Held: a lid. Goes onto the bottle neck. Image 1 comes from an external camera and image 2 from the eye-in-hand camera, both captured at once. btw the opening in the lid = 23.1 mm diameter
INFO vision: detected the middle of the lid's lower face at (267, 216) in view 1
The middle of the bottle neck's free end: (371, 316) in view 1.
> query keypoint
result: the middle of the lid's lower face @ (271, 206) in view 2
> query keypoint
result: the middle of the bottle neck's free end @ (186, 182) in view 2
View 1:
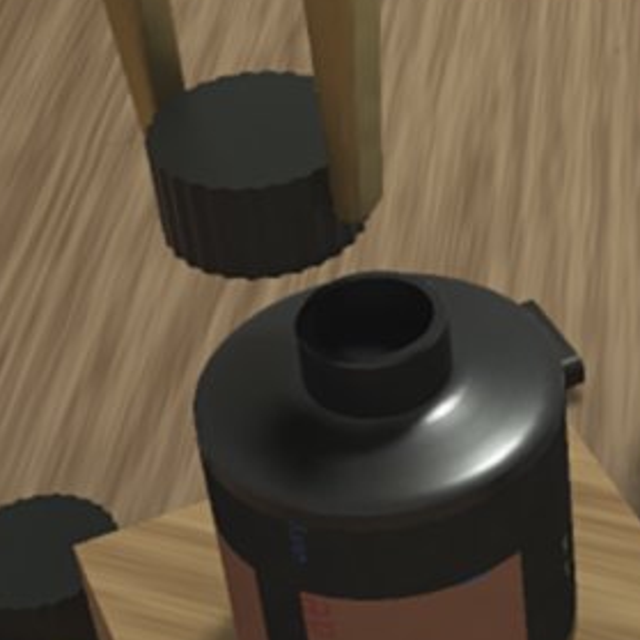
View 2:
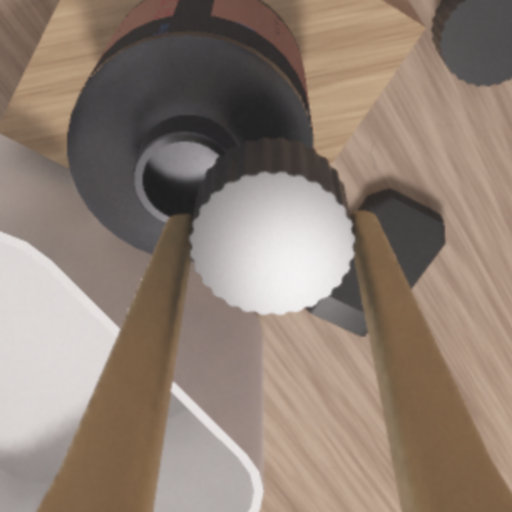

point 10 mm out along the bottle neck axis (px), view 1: (364, 259)
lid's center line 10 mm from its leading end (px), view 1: (257, 158)
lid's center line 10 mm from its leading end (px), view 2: (272, 232)
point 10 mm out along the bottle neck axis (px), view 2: (181, 205)
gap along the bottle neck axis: 11 mm
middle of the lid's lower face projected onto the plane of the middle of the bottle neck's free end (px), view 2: (271, 182)
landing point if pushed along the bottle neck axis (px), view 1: (276, 276)
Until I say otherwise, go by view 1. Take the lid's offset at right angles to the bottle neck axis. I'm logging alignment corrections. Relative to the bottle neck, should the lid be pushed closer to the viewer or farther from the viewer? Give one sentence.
It should be pushed closer to the viewer.
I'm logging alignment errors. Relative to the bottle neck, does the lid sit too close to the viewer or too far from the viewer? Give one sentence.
It sits too far from the viewer.
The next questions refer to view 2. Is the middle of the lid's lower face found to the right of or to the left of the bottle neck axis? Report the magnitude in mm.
right, 17 mm
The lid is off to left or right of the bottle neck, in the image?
Right
